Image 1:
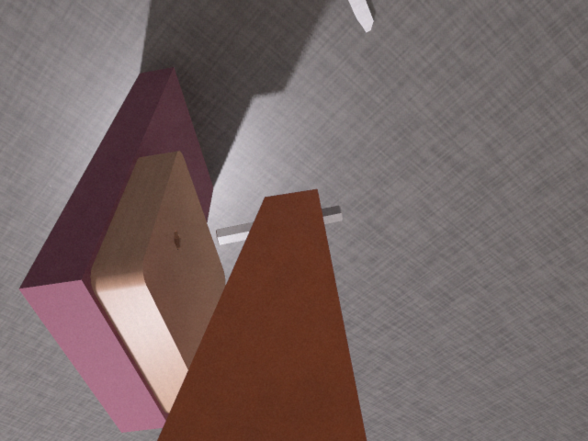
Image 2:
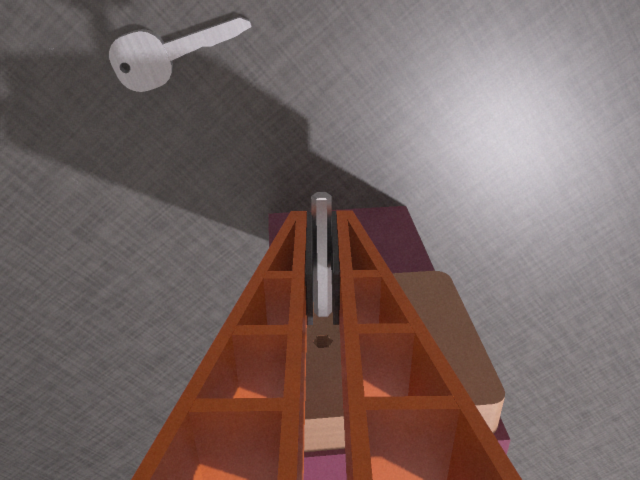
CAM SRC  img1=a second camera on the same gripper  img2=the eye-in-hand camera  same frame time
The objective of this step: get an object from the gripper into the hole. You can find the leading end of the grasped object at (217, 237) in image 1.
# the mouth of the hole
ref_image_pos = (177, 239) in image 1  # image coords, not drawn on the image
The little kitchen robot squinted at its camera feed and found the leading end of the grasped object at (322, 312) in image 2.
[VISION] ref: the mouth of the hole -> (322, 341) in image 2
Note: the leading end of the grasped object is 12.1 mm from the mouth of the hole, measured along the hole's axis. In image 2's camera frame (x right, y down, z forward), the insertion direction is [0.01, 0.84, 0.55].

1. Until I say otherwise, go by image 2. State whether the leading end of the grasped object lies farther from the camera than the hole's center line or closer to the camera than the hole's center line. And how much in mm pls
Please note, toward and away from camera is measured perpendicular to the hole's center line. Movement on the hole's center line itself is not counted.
1 mm closer
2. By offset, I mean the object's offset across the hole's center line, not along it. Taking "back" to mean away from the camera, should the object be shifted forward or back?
back
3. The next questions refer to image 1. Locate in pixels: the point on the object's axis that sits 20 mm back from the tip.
(286, 223)
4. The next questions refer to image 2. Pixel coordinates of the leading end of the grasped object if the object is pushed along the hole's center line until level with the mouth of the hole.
(323, 344)
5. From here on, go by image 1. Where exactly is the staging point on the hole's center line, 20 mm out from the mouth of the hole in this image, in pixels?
(245, 229)
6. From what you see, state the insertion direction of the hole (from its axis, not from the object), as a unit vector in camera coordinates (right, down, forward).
[-0.99, 0.15, 0.09]
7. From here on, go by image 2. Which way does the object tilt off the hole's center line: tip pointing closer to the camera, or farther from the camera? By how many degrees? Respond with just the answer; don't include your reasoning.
5° closer
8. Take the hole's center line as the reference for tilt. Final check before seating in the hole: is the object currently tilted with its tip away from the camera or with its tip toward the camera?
It is tilted with its tip 5° toward the camera.
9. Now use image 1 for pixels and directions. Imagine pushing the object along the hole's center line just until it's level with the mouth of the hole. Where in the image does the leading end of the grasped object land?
(176, 243)
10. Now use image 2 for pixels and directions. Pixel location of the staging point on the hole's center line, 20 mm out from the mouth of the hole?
(322, 287)
